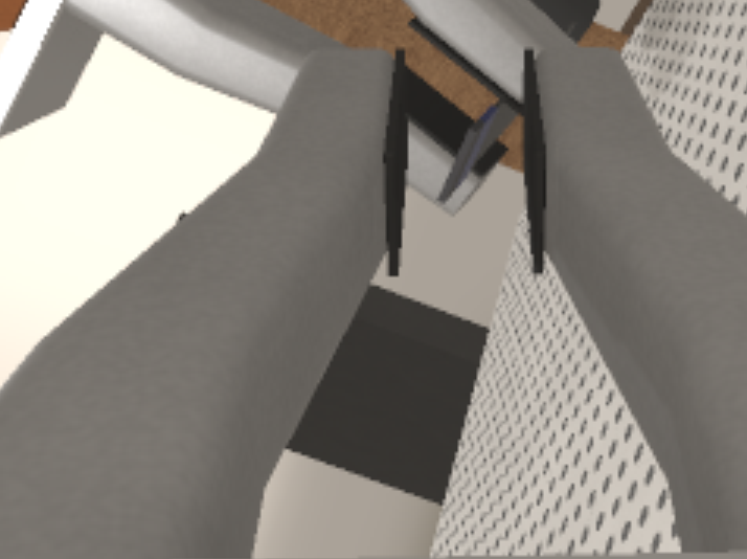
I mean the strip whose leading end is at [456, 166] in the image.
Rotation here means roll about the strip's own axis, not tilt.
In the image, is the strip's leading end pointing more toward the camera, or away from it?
toward
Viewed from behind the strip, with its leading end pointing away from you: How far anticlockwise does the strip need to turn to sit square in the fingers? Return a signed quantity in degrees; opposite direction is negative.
11
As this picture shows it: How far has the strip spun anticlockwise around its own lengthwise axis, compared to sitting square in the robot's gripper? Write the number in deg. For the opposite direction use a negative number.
11
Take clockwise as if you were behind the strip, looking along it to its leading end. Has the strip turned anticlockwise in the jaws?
no
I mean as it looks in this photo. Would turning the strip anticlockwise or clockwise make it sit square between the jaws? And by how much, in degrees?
clockwise, 11°
